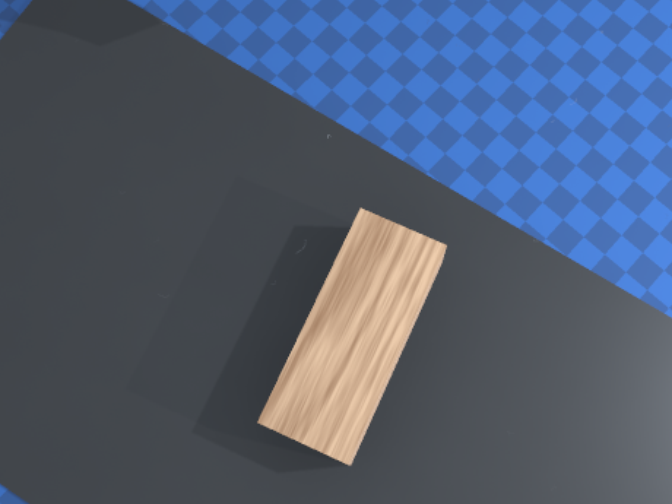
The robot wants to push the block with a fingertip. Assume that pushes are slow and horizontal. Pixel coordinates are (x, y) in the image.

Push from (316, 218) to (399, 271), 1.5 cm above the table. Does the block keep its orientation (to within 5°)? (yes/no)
no
